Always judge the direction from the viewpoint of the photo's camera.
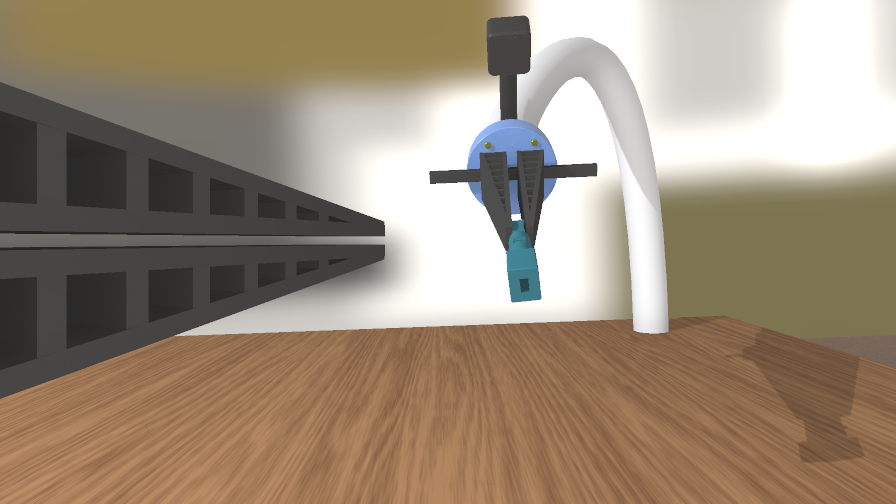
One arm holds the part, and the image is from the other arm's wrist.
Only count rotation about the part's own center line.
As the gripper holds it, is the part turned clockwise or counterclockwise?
counterclockwise
